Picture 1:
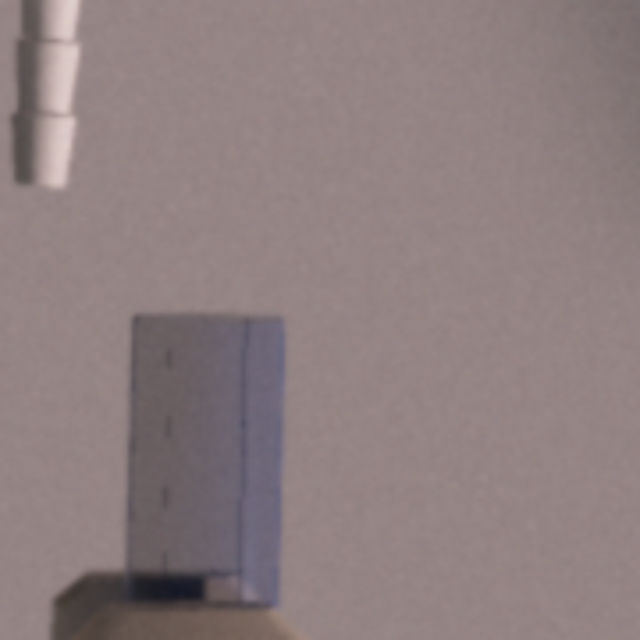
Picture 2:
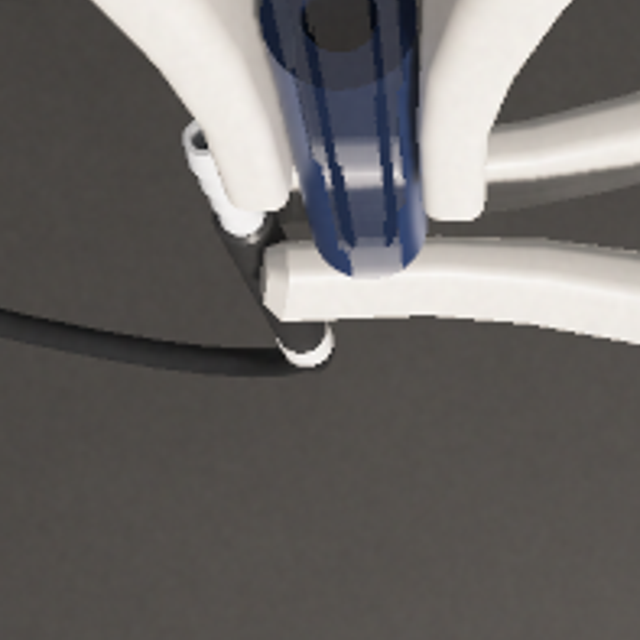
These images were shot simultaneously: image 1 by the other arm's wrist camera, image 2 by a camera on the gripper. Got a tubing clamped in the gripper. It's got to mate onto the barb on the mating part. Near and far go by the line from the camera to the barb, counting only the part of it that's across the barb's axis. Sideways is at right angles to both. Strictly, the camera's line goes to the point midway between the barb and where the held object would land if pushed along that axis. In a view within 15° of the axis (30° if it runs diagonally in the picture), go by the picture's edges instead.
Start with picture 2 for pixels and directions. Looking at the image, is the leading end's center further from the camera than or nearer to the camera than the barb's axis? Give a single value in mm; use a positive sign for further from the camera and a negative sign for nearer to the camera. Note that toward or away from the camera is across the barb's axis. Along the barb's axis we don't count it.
-16.6

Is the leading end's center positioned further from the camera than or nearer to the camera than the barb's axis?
Nearer

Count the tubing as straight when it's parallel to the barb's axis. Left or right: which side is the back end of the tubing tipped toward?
Right

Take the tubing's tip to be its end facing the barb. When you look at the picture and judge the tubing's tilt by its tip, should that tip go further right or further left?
The tip should go further right.

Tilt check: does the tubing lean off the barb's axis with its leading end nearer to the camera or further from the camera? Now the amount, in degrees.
Further, 3°

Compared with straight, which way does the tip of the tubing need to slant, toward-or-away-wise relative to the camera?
Toward the camera
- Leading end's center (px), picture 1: [208, 315]
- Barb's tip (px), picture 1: [39, 184]
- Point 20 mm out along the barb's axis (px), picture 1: [24, 455]
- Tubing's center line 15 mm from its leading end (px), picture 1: [203, 541]
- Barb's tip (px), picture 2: [202, 137]
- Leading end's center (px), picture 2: [369, 224]
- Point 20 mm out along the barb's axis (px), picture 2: [156, 48]
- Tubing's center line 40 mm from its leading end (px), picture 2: [343, 46]
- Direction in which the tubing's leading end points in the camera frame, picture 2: [-0.06, 0.14, 0.99]
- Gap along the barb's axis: 7.6 mm
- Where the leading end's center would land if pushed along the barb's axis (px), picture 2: [377, 251]
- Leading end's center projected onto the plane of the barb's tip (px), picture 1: [215, 201]

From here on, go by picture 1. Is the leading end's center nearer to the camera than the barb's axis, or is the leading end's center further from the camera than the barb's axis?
Nearer

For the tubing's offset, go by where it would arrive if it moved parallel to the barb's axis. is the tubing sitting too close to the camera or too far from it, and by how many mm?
too close to the camera, 15.5 mm

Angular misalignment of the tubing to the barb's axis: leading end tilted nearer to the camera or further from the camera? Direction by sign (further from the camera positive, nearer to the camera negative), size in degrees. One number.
4

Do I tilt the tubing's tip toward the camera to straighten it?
Yes.
